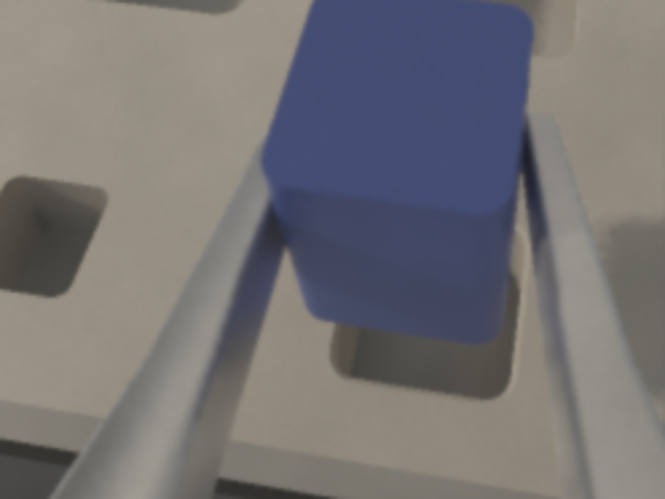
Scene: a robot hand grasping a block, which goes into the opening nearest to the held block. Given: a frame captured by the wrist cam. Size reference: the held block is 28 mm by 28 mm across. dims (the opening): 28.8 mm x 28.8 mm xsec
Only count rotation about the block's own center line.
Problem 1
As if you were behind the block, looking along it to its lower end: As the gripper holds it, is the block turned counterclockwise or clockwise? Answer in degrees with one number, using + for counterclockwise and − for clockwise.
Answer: -9
